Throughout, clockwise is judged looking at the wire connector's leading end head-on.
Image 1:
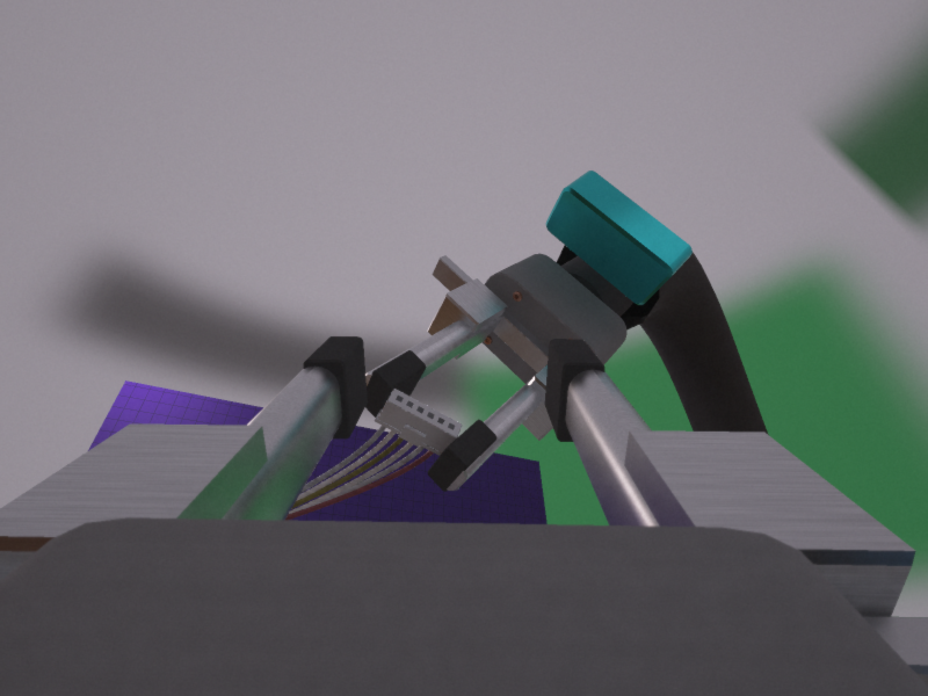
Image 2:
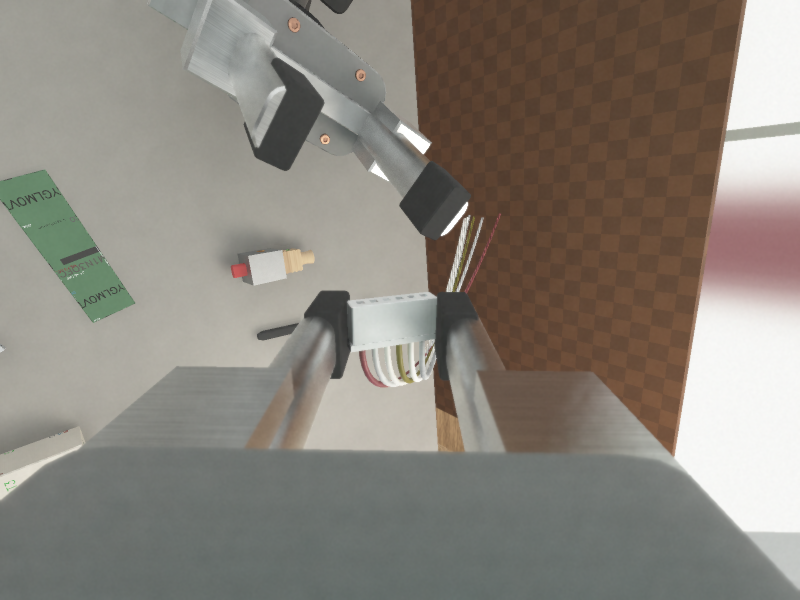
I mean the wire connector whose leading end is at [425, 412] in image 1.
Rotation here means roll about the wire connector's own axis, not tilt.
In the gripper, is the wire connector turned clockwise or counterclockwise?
counterclockwise
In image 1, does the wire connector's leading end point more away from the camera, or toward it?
toward
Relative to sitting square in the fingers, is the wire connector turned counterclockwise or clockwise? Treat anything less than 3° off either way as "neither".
counterclockwise
